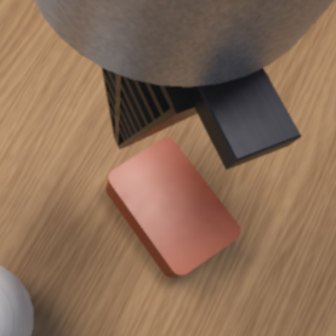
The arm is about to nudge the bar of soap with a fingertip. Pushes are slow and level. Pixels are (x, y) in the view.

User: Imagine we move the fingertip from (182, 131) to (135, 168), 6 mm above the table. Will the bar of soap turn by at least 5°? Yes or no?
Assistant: Yes
